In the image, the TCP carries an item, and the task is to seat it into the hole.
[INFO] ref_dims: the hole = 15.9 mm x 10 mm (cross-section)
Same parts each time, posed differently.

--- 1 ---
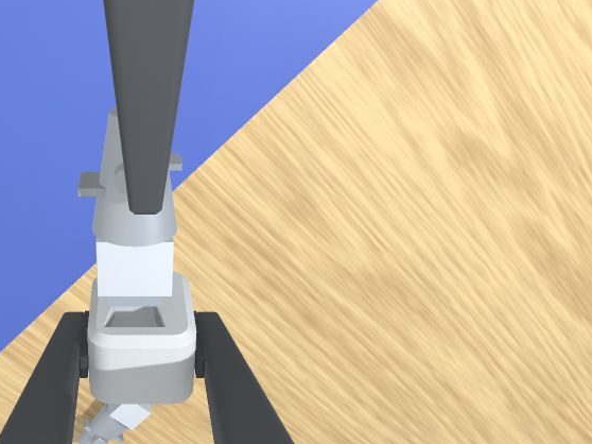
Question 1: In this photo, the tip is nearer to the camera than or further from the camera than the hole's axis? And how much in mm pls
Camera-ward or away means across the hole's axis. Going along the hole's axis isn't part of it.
0 mm

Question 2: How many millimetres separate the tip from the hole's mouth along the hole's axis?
6 mm

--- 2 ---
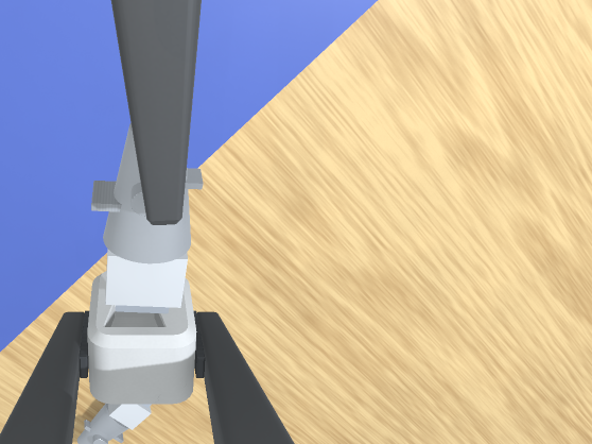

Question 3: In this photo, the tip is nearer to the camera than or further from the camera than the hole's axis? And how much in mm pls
3 mm nearer

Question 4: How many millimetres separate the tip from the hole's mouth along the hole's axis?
6 mm

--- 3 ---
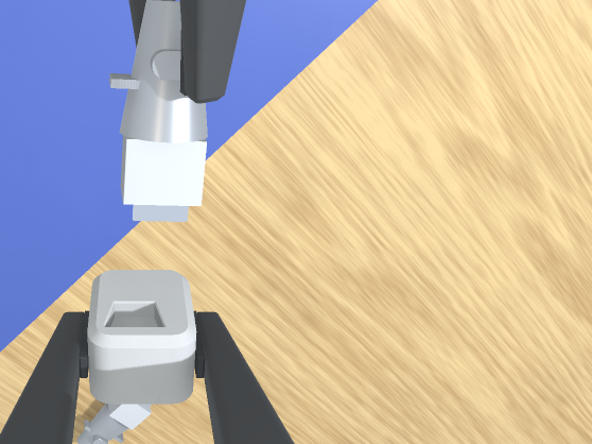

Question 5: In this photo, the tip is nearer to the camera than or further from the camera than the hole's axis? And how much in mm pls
2 mm further

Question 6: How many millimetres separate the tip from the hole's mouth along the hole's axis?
30 mm

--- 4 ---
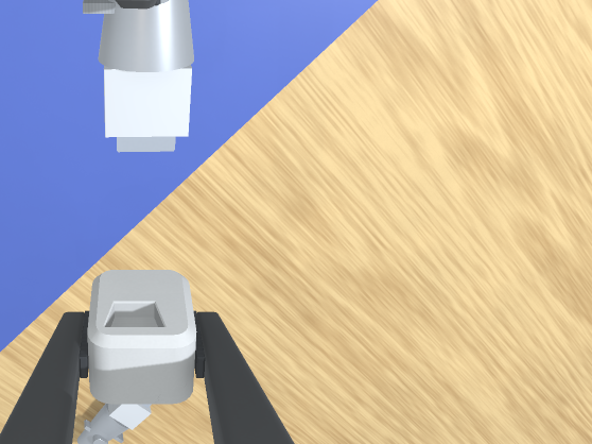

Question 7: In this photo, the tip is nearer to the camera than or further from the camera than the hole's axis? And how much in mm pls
2 mm further

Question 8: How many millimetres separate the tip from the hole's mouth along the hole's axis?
49 mm

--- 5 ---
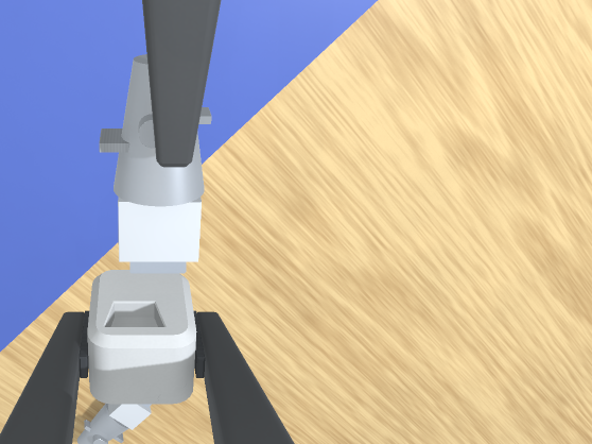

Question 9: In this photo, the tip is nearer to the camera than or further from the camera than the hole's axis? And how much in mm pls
4 mm nearer

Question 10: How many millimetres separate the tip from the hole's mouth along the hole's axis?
19 mm

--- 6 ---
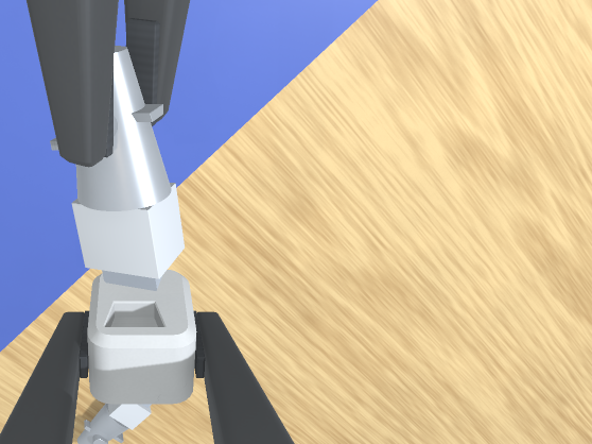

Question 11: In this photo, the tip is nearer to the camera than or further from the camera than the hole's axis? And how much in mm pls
16 mm nearer

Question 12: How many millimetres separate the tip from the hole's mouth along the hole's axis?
24 mm

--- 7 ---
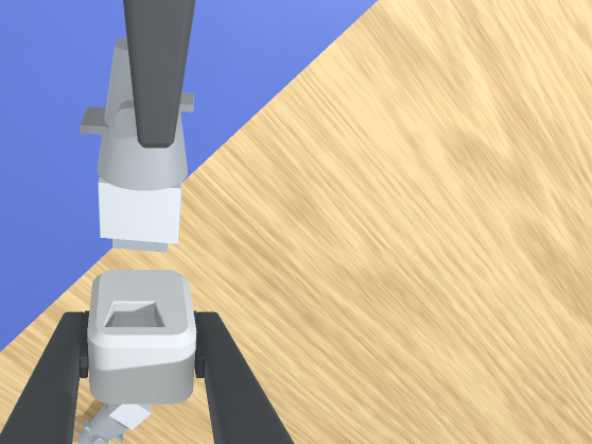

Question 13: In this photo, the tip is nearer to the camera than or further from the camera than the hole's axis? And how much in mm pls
0 mm

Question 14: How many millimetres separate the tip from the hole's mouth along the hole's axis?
23 mm

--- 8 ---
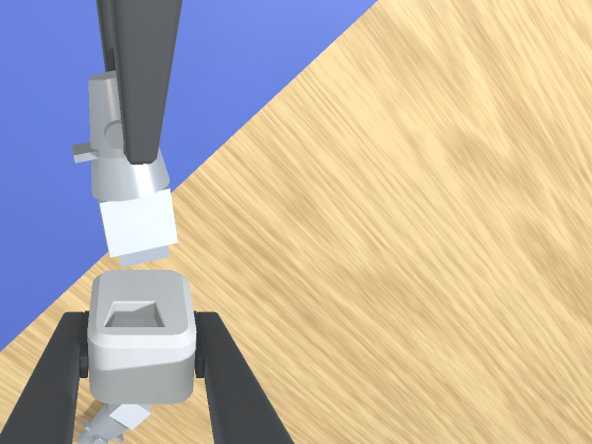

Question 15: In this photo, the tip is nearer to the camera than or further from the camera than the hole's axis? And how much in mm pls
12 mm further

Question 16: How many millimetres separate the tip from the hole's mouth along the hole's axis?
11 mm
